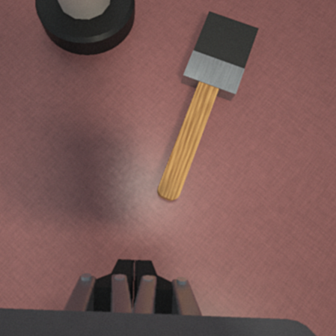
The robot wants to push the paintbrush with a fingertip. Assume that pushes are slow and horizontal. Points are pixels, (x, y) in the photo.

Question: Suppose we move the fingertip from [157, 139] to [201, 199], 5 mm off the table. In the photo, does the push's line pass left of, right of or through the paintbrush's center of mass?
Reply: Left of it

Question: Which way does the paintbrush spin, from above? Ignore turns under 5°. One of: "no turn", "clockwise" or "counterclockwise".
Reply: counterclockwise
